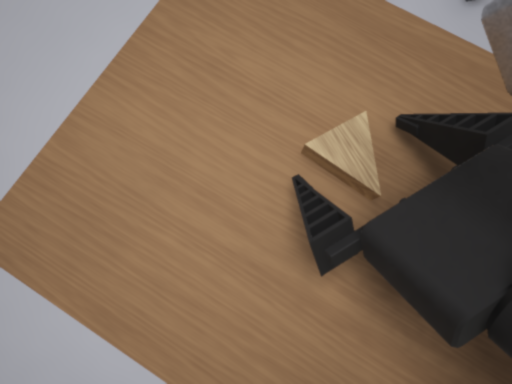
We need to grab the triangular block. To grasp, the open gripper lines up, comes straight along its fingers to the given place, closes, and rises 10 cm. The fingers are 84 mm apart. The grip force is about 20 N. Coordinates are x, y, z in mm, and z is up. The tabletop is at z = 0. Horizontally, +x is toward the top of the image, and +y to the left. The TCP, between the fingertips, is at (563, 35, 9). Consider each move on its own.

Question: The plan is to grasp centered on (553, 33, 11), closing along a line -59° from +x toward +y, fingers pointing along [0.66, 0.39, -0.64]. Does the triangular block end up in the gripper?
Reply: Yes.

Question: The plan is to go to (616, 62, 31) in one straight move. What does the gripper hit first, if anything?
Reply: Nothing

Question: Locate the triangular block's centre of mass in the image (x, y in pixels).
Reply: (346, 153)

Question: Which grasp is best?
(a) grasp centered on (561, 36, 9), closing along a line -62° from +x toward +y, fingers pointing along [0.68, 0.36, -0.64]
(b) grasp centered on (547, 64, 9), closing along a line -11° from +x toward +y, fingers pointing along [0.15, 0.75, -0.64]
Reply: (a)

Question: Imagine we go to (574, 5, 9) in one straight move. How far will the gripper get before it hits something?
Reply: About 23 mm

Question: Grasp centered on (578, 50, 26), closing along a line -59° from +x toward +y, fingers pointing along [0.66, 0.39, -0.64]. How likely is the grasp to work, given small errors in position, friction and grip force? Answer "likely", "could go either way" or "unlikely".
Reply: unlikely

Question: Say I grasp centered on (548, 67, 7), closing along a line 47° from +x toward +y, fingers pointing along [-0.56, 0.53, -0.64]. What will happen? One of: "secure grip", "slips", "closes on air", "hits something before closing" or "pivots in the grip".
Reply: hits something before closing

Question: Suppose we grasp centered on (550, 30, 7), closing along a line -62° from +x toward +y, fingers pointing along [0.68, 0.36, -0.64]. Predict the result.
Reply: It's held firmly, and lifts cleanly.

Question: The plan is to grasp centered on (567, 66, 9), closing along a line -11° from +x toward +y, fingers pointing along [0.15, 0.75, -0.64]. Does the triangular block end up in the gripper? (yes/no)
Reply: no

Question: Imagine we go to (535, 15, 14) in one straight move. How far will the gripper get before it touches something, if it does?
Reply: All the way

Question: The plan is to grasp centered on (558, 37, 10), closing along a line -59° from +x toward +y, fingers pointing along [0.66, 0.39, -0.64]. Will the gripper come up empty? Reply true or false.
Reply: false

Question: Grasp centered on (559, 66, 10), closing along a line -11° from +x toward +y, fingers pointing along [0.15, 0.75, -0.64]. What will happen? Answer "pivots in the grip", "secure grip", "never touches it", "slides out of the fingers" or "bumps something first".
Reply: slides out of the fingers

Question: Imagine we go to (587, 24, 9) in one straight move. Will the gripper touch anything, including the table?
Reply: Yes
